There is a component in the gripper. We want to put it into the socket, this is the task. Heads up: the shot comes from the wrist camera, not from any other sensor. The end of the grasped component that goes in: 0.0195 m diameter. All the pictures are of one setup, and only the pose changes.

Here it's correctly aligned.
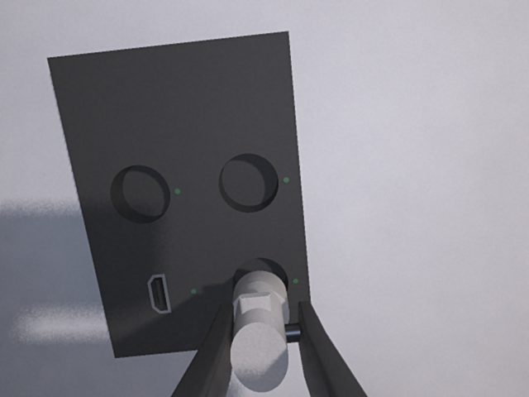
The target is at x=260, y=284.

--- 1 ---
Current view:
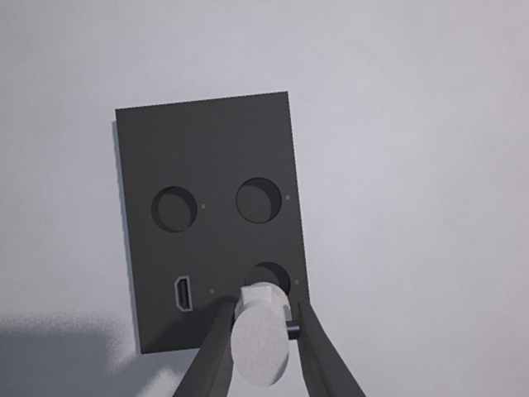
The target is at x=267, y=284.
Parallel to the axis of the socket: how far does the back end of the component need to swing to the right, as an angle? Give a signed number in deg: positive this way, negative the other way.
+1
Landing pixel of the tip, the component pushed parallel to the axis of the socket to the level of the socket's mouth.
x=263, y=283
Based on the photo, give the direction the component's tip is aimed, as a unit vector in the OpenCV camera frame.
[0.02, 0.03, 1.00]
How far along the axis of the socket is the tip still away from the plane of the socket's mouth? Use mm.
Unclear when looking along the axis: probably 26 to 44 mm. A side view would settle it.

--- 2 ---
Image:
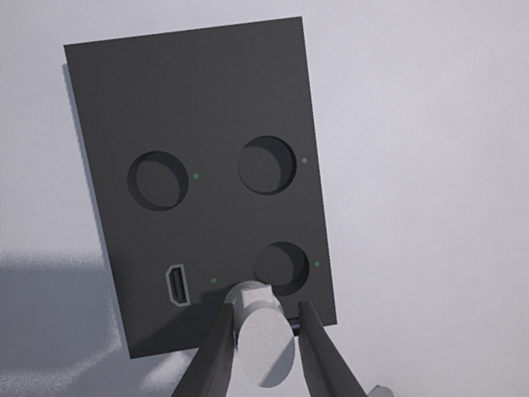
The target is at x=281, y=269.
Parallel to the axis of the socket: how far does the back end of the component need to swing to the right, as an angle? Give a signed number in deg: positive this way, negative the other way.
-7
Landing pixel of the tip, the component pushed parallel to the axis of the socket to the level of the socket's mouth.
x=249, y=298
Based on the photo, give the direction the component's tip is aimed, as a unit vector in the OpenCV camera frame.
[-0.18, 0.00, 0.98]
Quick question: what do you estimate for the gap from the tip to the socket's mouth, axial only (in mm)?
6.7 mm

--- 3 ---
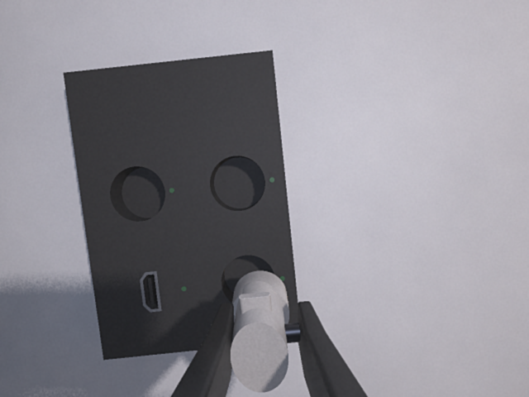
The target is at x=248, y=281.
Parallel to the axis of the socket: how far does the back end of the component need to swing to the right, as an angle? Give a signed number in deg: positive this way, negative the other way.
-1
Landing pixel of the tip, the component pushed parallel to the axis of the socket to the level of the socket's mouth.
x=260, y=283
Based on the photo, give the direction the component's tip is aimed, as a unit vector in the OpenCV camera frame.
[-0.01, -0.21, 0.98]
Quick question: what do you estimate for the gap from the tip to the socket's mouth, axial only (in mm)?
12.9 mm
